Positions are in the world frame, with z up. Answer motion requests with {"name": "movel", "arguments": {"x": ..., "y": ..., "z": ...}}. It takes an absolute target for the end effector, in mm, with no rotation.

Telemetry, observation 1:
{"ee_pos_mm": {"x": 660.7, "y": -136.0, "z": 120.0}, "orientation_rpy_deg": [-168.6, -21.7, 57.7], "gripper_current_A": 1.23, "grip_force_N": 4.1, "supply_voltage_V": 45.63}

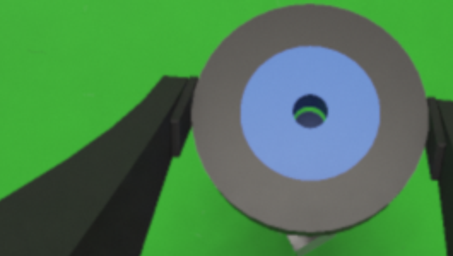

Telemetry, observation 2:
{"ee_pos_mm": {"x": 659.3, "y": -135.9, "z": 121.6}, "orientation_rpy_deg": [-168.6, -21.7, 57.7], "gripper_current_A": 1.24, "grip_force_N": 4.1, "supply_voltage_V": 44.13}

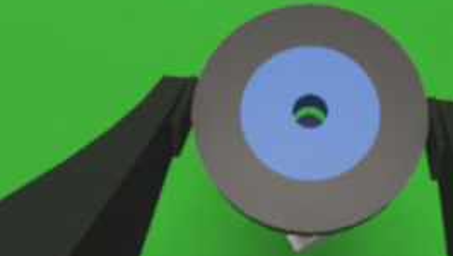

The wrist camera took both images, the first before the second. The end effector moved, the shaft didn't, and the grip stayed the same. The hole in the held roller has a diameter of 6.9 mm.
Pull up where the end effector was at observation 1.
{"x": 660.7, "y": -136.0, "z": 120.0}
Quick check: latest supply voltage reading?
44.13 V
